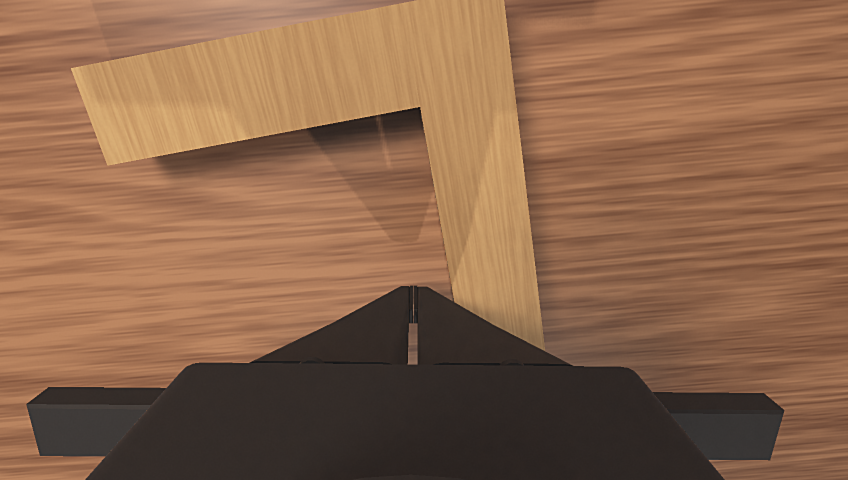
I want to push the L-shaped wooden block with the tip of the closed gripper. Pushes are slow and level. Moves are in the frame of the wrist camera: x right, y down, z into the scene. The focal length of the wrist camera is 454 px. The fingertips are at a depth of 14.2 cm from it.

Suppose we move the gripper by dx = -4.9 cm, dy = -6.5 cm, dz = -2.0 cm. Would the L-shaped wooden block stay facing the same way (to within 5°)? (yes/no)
no
